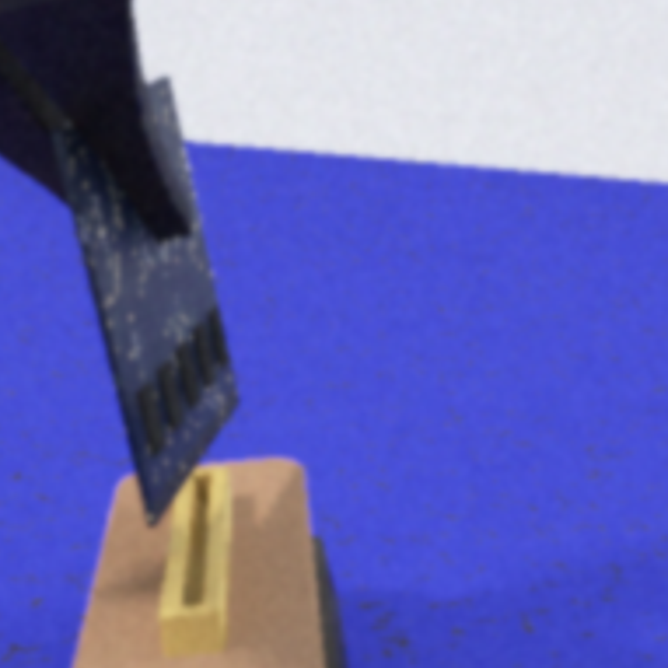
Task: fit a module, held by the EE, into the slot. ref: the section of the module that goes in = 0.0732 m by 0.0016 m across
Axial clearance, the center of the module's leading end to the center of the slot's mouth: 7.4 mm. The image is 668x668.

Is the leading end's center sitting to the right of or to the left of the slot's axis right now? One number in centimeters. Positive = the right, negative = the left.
0.18
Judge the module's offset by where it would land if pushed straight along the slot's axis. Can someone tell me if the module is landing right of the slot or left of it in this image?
It's landing right of it.
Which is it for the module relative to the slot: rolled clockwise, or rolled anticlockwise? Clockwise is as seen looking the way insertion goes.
Clockwise
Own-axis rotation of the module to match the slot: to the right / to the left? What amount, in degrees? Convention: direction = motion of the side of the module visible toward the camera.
Right, 10.7°
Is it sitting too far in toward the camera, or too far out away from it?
Too far out away from it
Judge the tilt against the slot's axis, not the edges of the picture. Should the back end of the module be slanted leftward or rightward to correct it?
It should be slanted rightward.
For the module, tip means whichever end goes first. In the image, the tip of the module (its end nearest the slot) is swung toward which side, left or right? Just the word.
right
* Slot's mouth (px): (197, 531)
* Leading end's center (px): (199, 459)
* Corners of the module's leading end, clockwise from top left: (232, 407), (240, 405), (159, 523), (150, 525)
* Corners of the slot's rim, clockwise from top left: (193, 472), (211, 471), (201, 604), (179, 606)
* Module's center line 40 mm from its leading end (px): (148, 238)
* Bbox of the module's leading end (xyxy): [150, 405, 240, 525]
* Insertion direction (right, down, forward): [0.09, 0.92, 0.39]
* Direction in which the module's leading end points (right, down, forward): [0.20, 0.90, 0.38]
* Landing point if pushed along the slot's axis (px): (203, 499)
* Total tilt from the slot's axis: 6.4°
